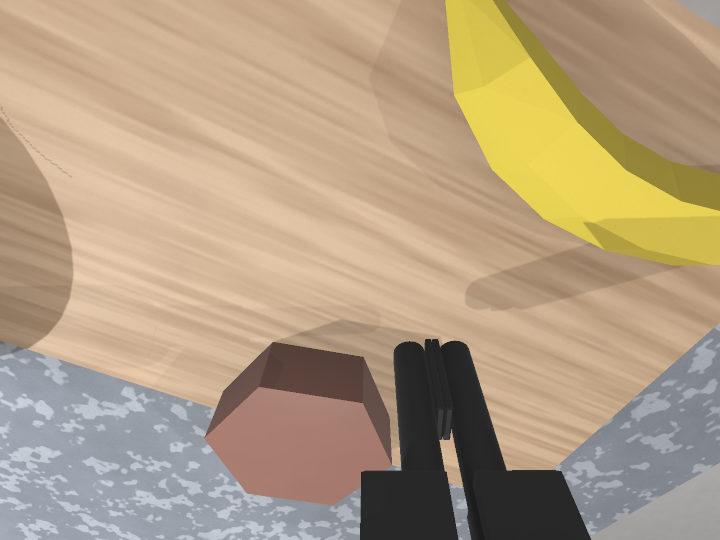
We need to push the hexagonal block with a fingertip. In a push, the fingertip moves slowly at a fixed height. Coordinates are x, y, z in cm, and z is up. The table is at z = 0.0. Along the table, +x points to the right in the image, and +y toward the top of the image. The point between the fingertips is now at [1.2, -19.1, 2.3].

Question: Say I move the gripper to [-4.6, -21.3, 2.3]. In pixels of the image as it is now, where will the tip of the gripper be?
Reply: [283, 393]

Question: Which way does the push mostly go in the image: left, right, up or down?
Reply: left

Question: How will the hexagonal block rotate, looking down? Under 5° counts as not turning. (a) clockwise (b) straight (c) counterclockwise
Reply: c
